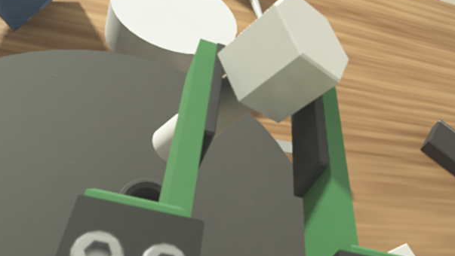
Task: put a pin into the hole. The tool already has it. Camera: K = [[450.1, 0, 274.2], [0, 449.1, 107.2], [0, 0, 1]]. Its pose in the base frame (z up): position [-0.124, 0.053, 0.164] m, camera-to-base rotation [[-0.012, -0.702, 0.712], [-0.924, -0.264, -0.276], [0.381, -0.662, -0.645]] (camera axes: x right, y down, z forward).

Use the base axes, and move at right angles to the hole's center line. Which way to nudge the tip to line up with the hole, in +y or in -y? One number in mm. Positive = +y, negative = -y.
1
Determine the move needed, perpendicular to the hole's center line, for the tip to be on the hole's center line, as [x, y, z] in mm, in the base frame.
[-5.4, 0.8, 0.0]
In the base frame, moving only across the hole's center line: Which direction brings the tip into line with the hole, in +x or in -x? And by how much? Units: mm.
-x, 5 mm
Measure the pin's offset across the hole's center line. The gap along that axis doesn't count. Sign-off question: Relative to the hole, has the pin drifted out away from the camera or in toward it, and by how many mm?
Out away from the camera, 5 mm
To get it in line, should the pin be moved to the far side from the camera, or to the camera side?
To the camera side, 5 mm.
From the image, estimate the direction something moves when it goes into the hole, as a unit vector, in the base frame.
[0.00, 0.00, -1.00]
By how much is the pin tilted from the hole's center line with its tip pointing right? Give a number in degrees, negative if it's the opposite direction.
-22
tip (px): (169, 145)
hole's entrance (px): (148, 202)
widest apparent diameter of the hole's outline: 41 px
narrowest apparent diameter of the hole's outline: 34 px
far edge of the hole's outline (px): (154, 186)
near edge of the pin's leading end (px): (164, 160)
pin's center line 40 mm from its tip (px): (280, 60)
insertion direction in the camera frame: [-0.38, 0.66, 0.65]
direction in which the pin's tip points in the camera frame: [-0.70, 0.49, 0.52]
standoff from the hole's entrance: 19 mm
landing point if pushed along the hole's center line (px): (154, 186)
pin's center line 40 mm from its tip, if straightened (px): (216, 23)
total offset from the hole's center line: 5 mm
